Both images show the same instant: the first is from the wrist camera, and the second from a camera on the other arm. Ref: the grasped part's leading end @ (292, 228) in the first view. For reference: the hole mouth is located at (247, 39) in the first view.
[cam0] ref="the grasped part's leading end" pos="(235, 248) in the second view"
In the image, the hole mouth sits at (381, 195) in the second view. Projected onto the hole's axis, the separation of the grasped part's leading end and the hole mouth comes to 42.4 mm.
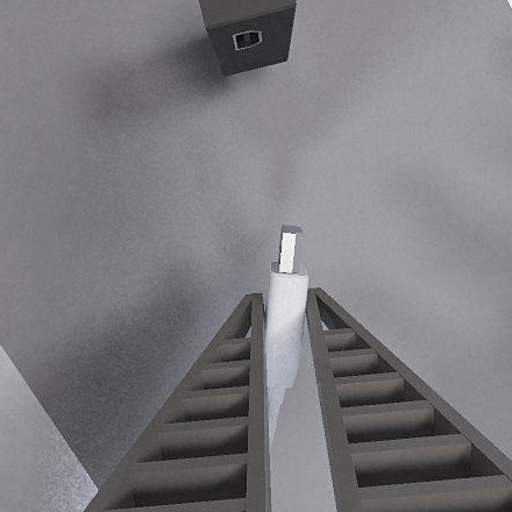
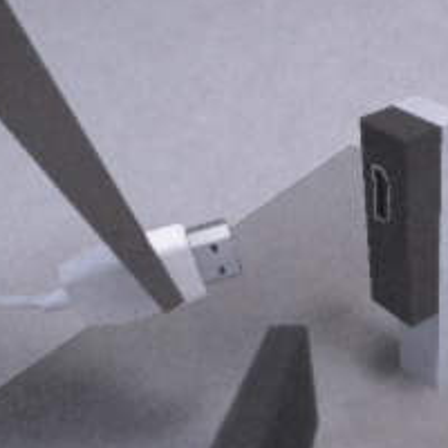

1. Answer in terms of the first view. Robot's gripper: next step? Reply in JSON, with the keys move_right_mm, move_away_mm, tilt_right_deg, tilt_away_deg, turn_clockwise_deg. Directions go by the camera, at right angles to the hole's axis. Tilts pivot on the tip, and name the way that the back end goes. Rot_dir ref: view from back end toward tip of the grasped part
{"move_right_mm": 0.0, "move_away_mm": 3.3, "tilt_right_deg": 19, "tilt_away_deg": -4, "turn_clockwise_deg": 0}
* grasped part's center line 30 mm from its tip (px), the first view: (279, 357)
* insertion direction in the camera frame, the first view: [-0.23, -0.96, -0.13]
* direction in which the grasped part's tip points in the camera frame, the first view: [0.09, -0.98, -0.20]
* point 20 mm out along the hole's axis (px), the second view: (318, 224)
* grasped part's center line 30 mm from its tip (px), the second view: (96, 289)
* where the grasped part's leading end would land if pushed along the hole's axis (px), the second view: (381, 184)
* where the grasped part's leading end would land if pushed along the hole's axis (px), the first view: (247, 36)
